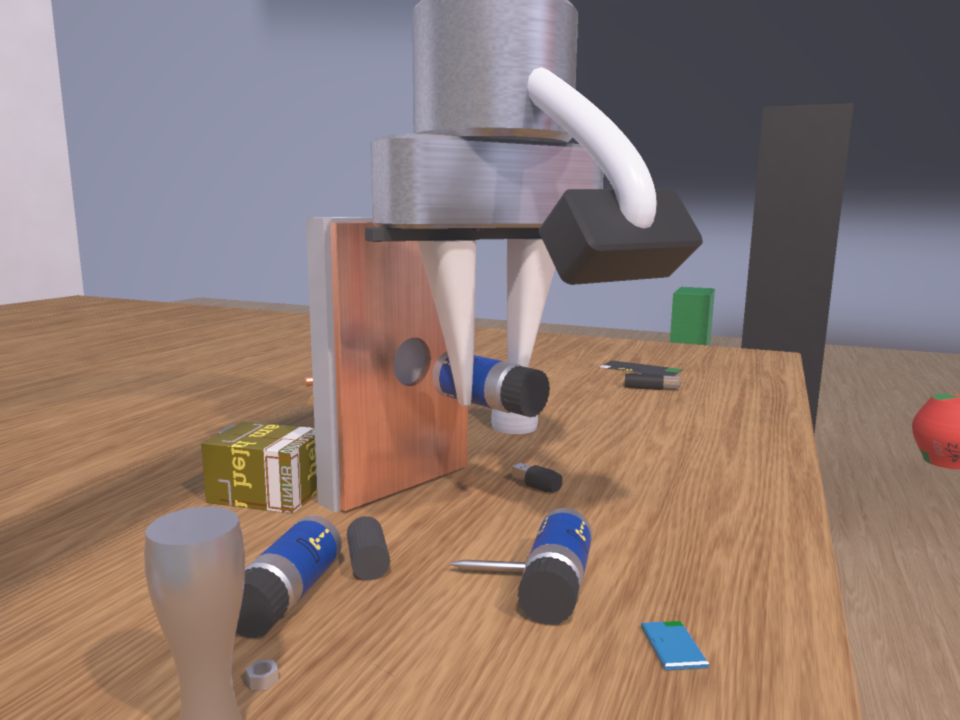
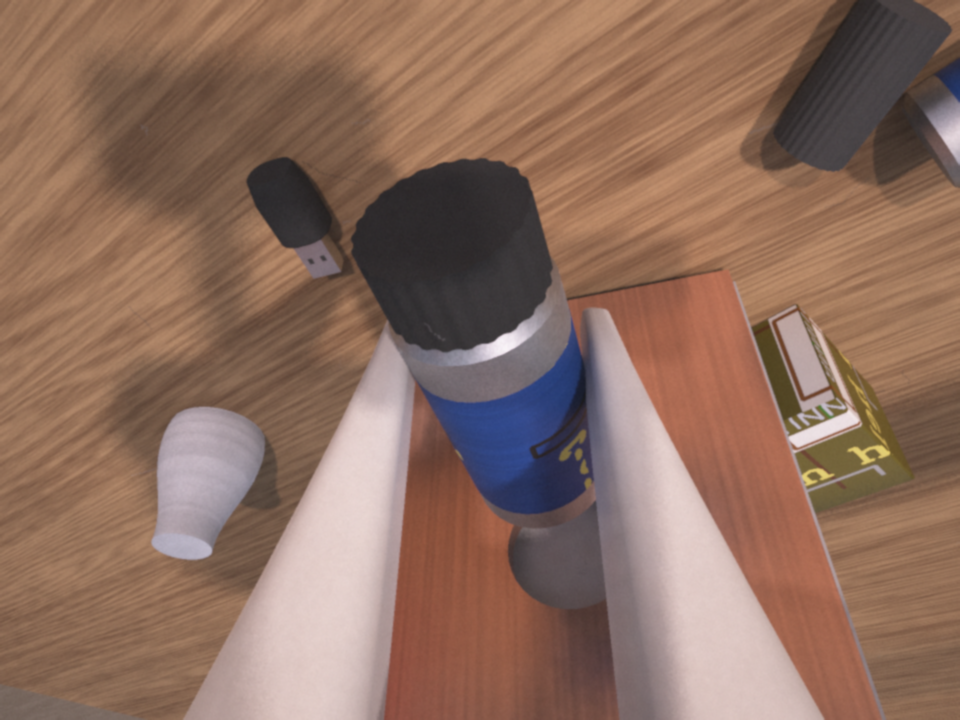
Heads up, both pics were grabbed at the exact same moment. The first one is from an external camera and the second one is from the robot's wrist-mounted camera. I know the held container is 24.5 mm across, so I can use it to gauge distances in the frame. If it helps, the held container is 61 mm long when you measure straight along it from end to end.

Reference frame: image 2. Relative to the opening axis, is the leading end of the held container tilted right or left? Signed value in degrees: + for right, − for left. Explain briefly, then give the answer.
Leading end at (544, 472)
50 mm back along its center line: (465, 279)
If it were straight, that would be at (465, 279)
The difference has a component of 0.6 px left
At about 7.5 px/mm, that's 0.6 / 7.5 = 0.1 mm
Its rear end leans asin(0.1 / 50) = 0° that way
Answer: 0
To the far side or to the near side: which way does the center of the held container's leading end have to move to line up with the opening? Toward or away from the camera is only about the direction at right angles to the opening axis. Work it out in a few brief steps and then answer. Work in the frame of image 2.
Image 2: leading end at (544, 472), opening at (570, 544)
Image 1: leading end at (446, 372), opening at (412, 361)
Let g be the gap along the axis, d the offset away from image 2's camera, and s the offset to the right in image 2
s ≈ 0.5 mm
In image 2 it looks 13.7 mm out along the axis: 0.46 g + 0.89 d = 13.7
In image 1 it looks 18.8 mm out along the axis: 0.68 g + 0.42 d - 0.6 s = 18.8
Solving: g = 27.3 mm, d = 1.3 mm
Answer: Near side
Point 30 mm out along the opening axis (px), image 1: (450, 370)
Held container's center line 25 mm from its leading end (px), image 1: (480, 380)
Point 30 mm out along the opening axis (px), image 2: (540, 472)
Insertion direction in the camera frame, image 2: [0.28, 0.64, 0.72]
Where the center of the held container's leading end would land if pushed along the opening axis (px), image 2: (570, 538)
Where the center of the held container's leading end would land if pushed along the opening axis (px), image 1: (412, 364)
